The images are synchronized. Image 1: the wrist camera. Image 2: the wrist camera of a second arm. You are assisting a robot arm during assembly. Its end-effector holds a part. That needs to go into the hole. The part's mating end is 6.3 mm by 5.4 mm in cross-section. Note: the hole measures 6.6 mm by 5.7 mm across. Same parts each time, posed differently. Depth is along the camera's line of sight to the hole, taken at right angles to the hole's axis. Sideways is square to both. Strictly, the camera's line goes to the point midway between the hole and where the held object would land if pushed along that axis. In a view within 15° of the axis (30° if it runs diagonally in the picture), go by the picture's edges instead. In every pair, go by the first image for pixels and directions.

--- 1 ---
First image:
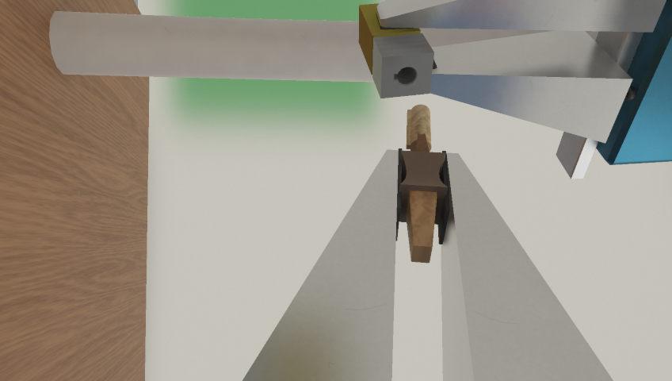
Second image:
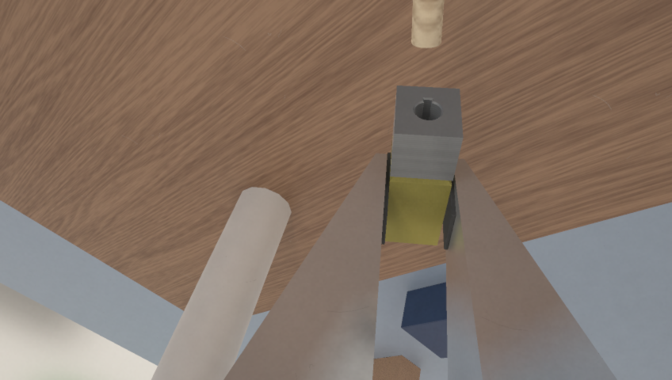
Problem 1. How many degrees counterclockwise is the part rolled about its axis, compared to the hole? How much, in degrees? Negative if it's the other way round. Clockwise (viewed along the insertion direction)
0

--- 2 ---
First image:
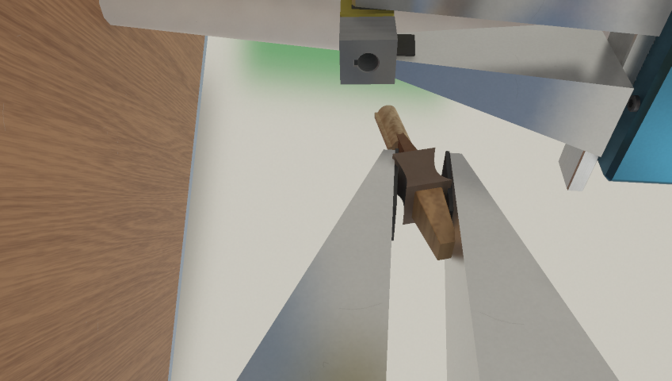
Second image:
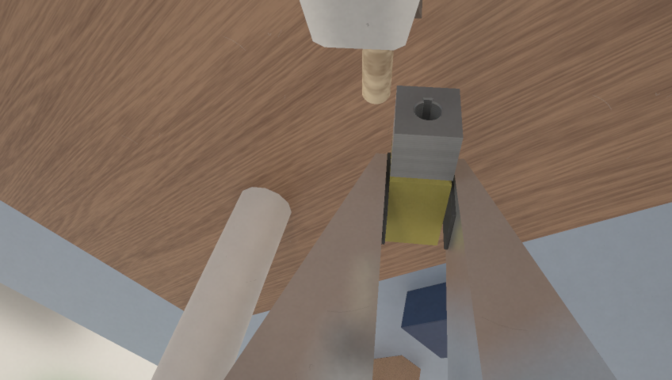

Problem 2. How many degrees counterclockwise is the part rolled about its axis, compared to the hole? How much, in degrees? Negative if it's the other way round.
0

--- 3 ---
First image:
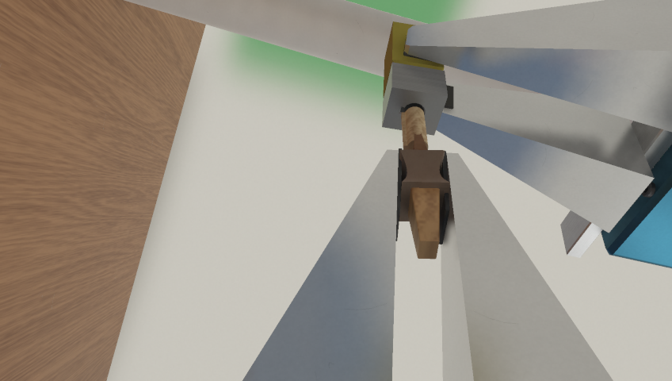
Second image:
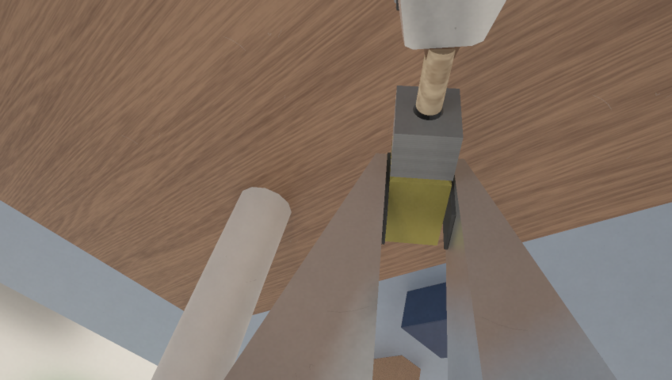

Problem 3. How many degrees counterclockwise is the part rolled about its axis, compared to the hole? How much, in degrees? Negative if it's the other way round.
9

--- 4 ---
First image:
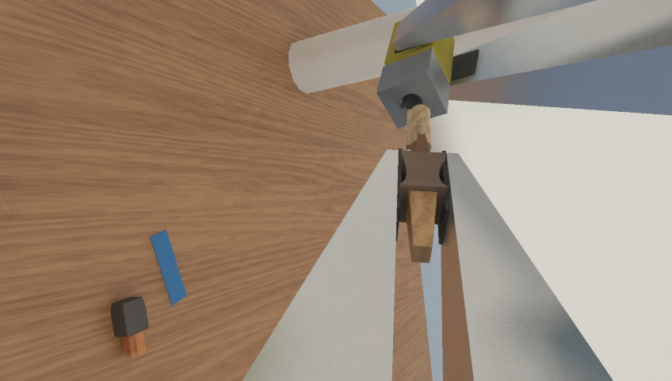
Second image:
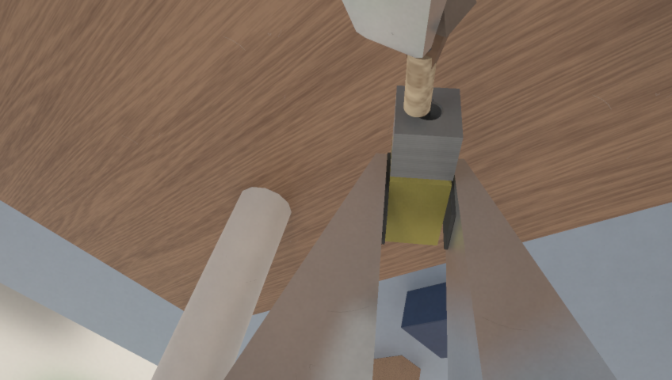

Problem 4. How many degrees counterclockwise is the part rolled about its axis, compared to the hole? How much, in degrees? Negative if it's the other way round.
-29

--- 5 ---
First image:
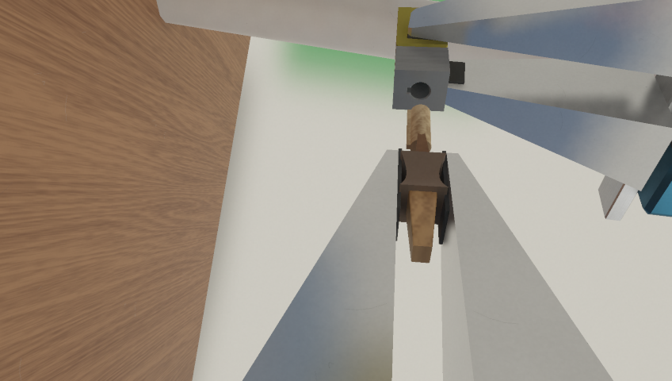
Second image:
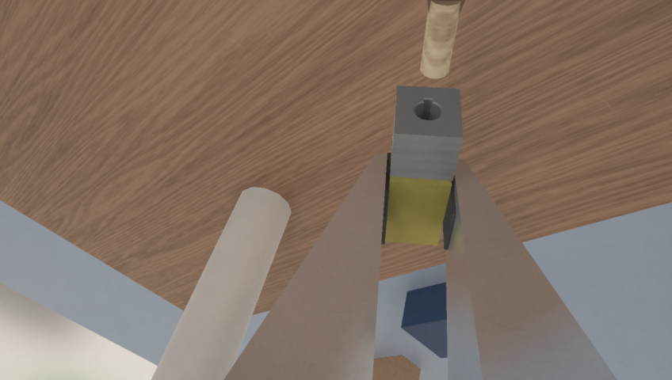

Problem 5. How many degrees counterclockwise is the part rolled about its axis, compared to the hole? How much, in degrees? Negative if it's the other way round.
0
